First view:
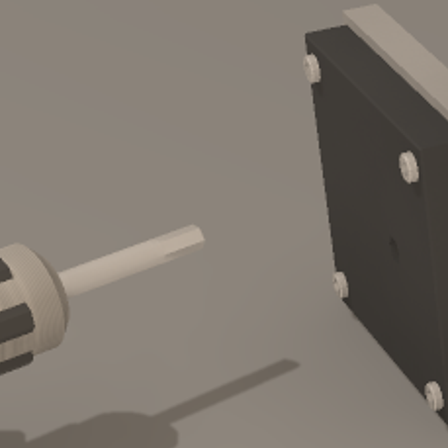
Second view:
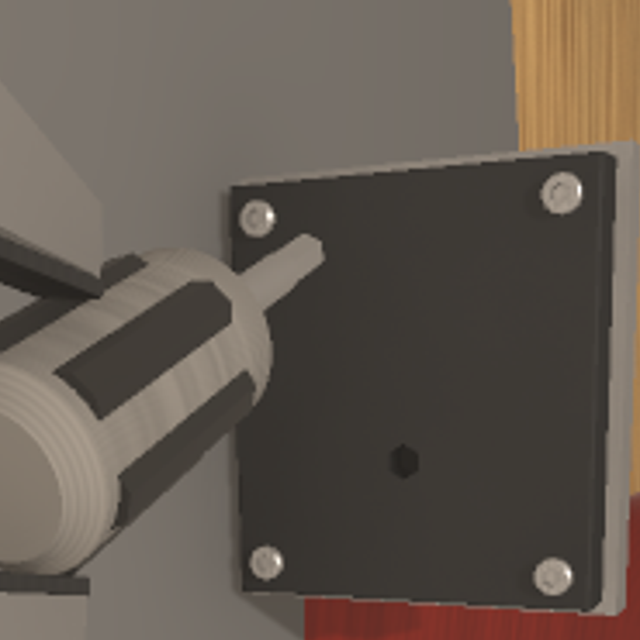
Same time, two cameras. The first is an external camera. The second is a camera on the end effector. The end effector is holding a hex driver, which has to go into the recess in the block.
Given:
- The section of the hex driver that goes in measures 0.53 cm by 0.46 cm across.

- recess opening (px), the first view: [394, 250]
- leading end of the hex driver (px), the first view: [198, 236]
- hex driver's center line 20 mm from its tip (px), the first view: [115, 266]
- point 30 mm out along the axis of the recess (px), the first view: [251, 284]
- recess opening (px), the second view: [403, 461]
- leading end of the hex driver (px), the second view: [307, 252]
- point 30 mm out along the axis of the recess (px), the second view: [330, 481]
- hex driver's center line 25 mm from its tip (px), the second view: [232, 306]
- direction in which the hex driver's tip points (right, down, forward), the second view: [0.42, -0.50, 0.76]
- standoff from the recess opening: 31.5 mm
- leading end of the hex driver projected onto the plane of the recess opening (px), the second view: [389, 260]
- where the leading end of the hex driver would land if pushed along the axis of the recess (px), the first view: [343, 202]
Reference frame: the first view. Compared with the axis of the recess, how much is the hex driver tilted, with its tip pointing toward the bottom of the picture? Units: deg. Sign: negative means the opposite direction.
-6.3
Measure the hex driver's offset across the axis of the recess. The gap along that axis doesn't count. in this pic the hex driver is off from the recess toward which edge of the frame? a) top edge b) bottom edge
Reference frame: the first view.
a
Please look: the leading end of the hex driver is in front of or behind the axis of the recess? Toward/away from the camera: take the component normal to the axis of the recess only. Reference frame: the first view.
behind
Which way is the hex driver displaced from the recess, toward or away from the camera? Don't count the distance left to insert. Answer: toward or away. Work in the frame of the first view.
away
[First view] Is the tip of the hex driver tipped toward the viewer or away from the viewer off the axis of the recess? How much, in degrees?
away, 16.0°
